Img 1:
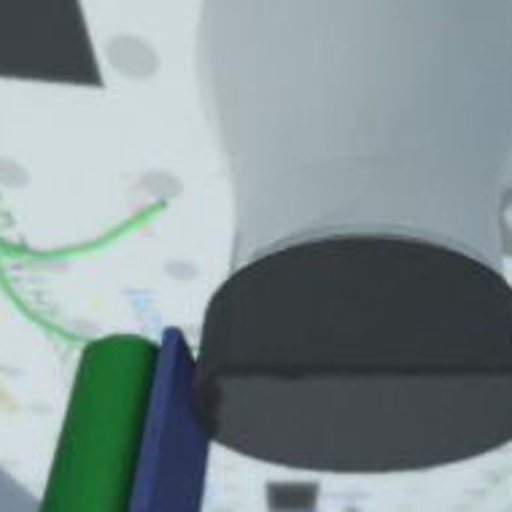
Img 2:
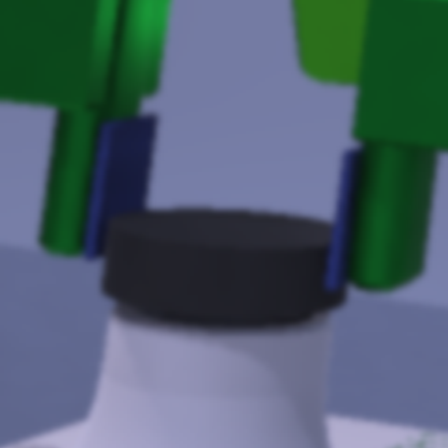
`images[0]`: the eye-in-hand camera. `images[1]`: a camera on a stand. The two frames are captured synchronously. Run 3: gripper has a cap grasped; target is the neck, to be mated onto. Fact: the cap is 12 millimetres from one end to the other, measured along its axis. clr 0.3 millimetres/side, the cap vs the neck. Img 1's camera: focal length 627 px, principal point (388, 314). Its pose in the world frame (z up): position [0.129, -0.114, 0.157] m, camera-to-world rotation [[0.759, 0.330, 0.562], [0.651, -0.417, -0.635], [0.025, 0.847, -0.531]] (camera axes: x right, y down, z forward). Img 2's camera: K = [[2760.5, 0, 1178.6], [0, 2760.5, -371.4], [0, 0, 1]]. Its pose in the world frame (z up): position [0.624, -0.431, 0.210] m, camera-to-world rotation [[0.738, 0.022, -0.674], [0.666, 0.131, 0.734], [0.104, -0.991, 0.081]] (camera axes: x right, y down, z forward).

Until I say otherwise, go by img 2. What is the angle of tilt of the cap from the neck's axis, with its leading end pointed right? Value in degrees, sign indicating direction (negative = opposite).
0
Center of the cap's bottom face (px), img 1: (366, 336)
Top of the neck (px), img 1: (367, 318)
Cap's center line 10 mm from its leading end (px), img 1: (367, 406)
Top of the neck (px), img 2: (224, 310)
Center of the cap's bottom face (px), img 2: (225, 295)
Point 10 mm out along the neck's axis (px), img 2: (231, 253)
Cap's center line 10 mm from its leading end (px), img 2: (232, 238)
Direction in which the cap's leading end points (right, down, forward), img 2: [-0.10, 0.99, -0.08]
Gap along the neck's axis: 2.6 mm
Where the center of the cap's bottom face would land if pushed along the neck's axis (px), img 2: (223, 310)
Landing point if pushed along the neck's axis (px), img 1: (366, 319)
